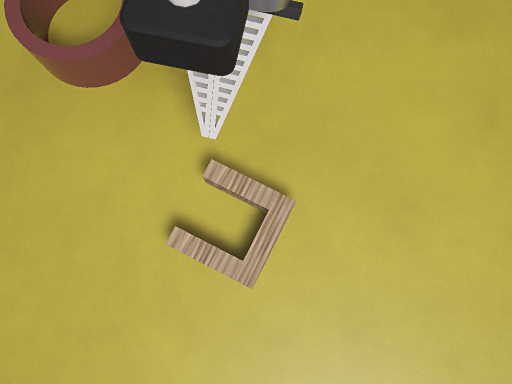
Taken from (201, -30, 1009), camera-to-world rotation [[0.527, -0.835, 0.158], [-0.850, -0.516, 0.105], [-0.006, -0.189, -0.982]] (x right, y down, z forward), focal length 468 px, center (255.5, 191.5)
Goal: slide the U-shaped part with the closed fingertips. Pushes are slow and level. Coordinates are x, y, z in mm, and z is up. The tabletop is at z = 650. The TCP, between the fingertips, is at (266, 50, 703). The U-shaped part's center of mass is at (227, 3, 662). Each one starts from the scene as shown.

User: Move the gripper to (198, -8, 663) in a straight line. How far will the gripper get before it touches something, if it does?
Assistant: About 83 mm

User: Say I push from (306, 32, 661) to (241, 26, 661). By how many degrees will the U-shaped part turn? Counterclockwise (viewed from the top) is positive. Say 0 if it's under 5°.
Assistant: 15

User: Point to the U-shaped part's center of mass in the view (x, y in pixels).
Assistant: (239, 228)

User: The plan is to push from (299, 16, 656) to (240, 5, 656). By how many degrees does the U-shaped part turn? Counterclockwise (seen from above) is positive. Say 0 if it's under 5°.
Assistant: 0

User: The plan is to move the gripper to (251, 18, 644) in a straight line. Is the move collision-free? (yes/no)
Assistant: no

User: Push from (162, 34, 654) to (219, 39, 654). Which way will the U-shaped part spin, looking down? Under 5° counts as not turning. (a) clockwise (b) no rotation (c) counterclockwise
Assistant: a
